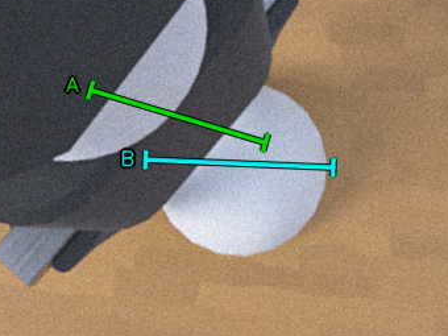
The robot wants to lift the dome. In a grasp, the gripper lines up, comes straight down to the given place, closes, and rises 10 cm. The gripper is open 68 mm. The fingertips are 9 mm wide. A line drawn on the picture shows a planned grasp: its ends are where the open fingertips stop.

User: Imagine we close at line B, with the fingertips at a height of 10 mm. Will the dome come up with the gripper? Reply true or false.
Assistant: true
